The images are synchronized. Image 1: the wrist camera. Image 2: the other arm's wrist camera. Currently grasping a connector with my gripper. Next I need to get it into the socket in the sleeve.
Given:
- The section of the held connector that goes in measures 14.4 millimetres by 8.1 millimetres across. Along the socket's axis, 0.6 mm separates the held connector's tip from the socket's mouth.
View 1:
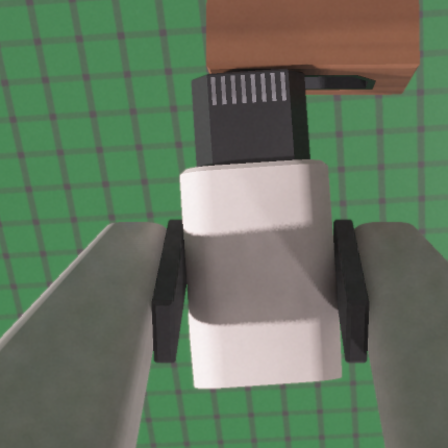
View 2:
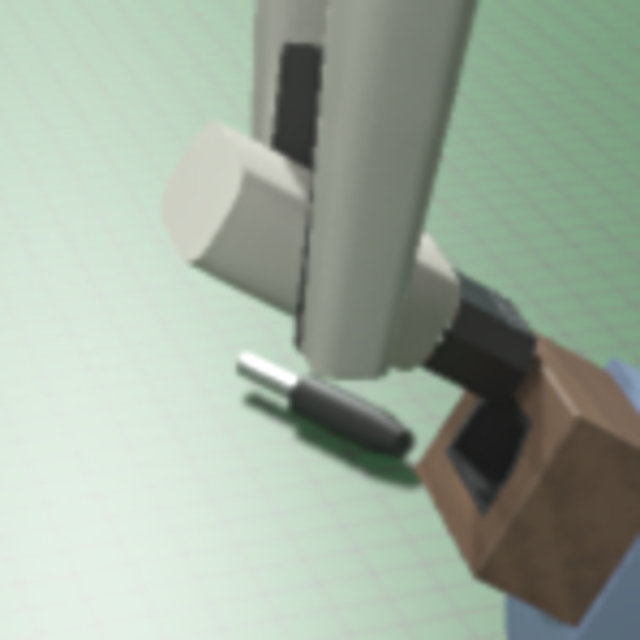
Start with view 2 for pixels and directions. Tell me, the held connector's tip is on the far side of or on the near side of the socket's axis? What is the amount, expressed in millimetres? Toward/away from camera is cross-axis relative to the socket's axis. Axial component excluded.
far side, 6.2 mm
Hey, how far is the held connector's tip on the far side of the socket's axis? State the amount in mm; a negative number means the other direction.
6.2
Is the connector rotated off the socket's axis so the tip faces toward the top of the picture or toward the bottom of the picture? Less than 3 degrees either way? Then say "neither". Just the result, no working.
neither
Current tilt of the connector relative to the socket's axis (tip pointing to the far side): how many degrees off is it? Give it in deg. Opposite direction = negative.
4
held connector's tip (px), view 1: (247, 76)
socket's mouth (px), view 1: (311, 82)
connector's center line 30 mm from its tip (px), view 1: (263, 313)
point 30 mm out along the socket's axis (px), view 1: (312, 307)
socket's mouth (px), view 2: (490, 442)
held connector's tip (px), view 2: (505, 350)
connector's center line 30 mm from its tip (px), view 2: (271, 228)
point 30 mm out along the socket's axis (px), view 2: (247, 316)
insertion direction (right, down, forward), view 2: [0.77, 0.38, 0.52]
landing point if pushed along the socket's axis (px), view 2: (510, 352)
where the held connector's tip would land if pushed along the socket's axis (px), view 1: (247, 71)
